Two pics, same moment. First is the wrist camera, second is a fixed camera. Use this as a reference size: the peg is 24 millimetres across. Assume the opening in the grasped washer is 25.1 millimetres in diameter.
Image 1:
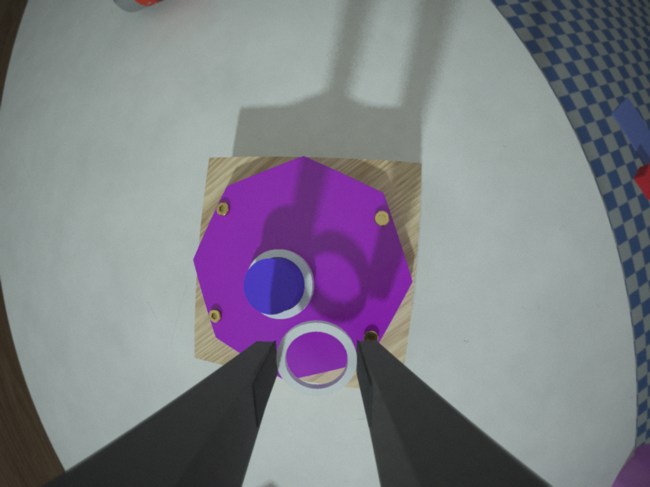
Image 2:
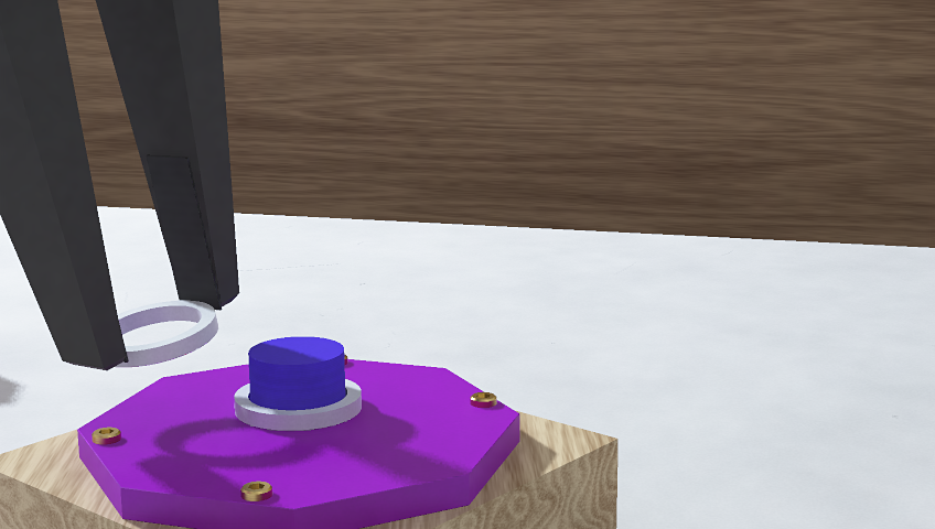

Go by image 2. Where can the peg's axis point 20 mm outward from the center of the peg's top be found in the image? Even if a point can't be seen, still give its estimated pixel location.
(293, 273)

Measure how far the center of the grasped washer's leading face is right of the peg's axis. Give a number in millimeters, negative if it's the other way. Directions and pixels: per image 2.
-35

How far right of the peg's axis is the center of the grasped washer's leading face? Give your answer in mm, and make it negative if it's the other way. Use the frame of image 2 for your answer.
-35

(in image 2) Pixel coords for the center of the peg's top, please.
(296, 350)

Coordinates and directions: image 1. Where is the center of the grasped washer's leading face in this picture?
(316, 357)

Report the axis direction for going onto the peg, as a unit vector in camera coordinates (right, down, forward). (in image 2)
[0.01, 0.97, 0.24]

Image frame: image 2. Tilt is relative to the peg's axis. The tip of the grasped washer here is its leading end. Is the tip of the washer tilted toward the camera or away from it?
away

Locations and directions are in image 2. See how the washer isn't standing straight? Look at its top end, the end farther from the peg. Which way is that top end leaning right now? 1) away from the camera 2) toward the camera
2

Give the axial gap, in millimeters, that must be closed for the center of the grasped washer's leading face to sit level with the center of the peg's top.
3 mm

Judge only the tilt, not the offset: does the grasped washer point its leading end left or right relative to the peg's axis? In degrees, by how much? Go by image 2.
right, 9°

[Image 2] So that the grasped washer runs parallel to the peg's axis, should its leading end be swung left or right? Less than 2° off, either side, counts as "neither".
left

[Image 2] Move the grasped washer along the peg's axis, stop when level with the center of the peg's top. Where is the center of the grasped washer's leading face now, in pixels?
(156, 351)

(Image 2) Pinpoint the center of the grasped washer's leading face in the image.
(155, 340)

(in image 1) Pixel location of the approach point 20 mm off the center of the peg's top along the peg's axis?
(251, 291)

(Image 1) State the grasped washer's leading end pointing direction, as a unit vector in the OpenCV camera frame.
[0.00, -0.01, 1.00]

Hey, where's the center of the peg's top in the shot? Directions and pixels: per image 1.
(269, 286)

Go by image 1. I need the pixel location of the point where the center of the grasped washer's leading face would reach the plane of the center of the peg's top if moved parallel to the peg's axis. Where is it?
(318, 355)
